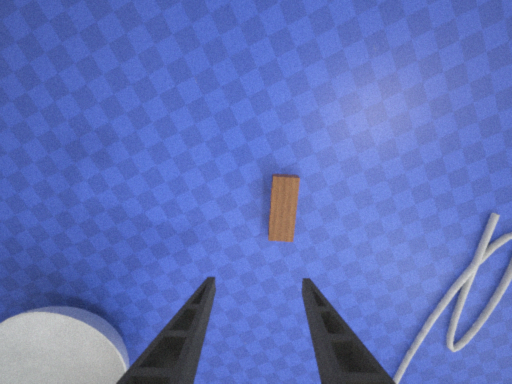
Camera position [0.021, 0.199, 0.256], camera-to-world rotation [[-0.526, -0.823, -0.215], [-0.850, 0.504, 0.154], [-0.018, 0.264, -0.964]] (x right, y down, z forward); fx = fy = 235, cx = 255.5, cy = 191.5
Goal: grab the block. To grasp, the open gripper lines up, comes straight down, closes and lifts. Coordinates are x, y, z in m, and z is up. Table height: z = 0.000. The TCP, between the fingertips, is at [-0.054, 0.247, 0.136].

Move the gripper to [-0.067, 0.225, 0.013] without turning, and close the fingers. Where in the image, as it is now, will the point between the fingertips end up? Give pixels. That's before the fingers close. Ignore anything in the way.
[282, 212]

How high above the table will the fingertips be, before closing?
0.013 m

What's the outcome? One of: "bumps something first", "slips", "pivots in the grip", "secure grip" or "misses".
secure grip
